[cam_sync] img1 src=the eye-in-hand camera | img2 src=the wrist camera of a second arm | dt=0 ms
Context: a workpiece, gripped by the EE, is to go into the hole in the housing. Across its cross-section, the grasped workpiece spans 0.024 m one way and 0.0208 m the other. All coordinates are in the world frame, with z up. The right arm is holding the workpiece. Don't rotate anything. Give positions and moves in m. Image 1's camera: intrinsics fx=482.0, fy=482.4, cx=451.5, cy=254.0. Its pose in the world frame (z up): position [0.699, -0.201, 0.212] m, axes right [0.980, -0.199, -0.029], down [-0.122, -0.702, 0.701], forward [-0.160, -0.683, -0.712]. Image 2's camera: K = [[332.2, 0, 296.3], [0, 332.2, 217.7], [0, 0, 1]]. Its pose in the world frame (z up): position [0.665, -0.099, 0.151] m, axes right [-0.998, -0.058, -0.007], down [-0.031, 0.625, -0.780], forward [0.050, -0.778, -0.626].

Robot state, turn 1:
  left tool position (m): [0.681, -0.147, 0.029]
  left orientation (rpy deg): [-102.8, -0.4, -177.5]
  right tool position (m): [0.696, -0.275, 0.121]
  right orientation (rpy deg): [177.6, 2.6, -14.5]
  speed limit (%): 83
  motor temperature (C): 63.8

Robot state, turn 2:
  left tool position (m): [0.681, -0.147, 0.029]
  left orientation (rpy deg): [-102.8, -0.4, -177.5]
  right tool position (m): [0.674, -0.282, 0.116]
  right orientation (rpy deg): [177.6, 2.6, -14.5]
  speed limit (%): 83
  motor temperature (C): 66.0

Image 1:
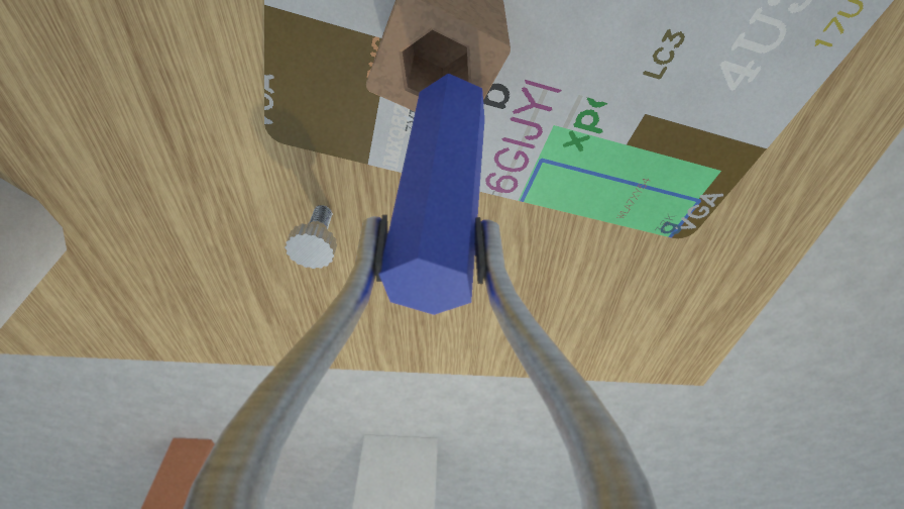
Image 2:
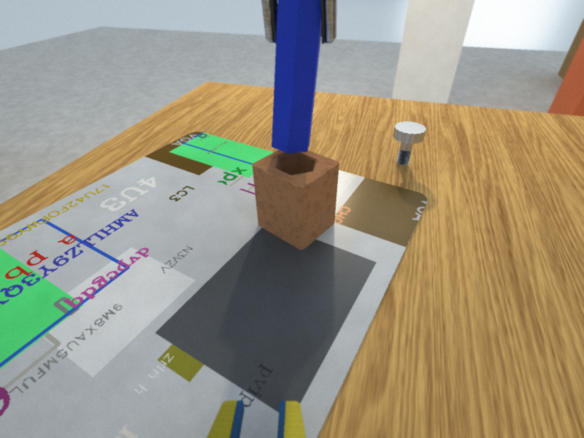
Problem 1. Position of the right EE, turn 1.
[0.696, -0.275, 0.121]
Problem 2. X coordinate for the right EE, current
0.674
